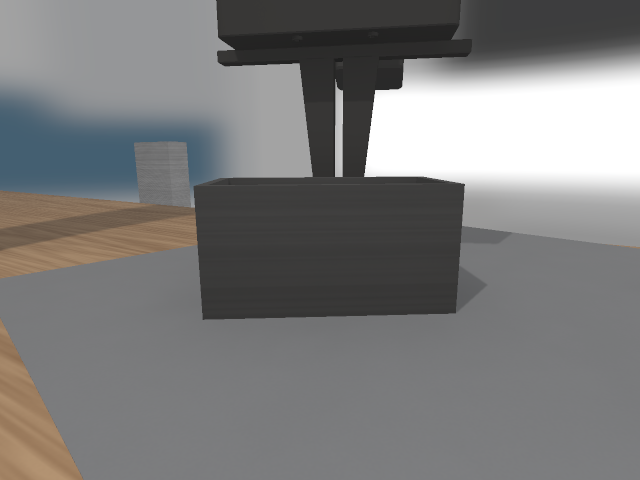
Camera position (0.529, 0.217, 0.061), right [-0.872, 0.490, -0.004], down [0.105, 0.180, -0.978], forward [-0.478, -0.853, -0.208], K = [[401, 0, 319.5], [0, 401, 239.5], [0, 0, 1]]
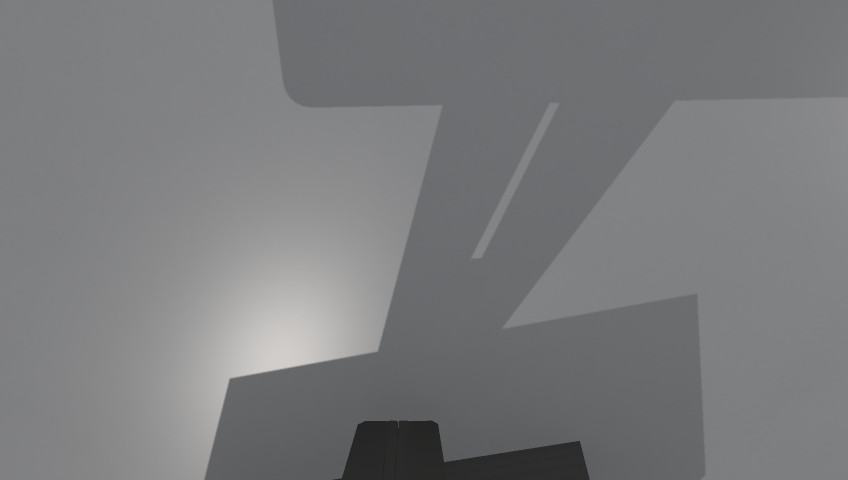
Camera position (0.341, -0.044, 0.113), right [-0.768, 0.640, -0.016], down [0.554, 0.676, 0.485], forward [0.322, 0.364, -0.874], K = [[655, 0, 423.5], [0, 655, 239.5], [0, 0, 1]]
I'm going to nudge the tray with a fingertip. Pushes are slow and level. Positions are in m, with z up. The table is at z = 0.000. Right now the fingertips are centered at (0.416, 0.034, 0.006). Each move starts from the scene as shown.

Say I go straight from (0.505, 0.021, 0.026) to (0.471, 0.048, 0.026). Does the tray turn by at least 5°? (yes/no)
no

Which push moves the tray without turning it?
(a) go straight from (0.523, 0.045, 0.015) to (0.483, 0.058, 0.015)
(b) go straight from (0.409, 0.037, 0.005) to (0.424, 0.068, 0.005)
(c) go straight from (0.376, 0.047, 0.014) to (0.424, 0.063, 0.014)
(a)
